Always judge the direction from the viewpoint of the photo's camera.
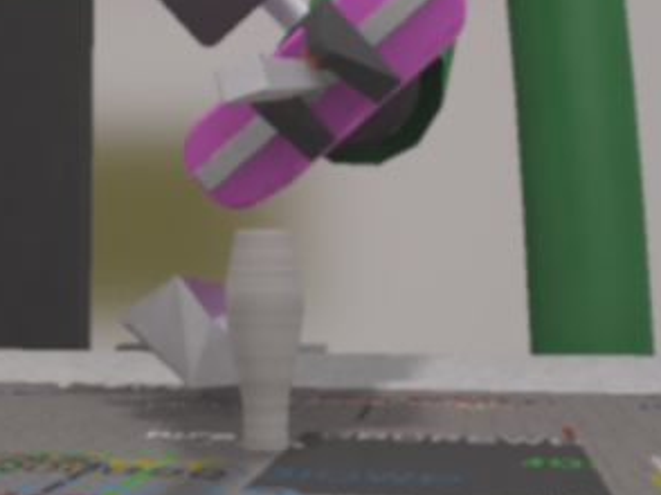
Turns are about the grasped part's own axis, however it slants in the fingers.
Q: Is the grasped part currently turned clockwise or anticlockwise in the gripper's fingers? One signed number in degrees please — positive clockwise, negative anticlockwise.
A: 23
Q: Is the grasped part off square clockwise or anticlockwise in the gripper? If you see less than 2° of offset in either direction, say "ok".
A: Clockwise
